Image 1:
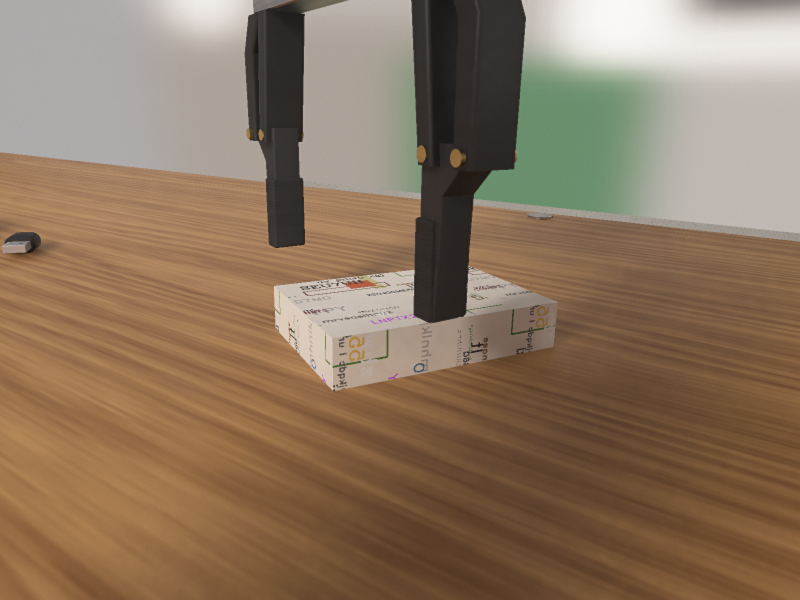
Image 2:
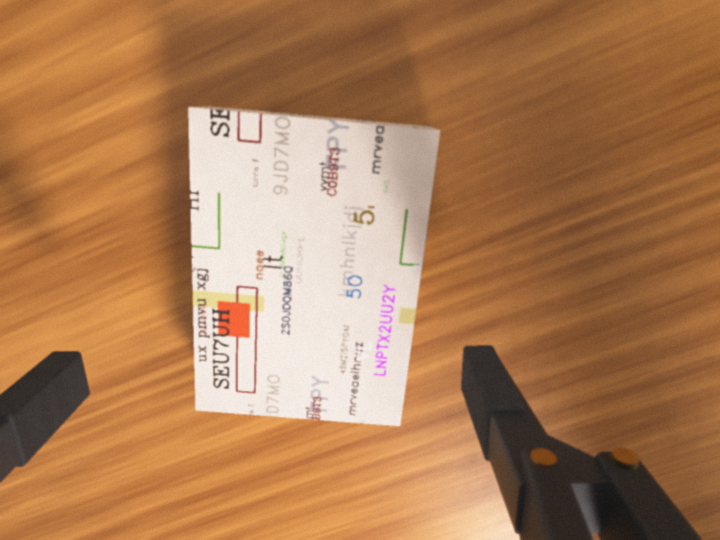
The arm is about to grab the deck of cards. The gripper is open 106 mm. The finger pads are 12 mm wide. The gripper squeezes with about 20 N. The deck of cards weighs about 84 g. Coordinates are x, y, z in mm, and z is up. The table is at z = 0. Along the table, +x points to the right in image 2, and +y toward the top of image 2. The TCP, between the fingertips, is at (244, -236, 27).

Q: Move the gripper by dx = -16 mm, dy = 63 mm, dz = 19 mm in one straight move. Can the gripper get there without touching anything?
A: Yes
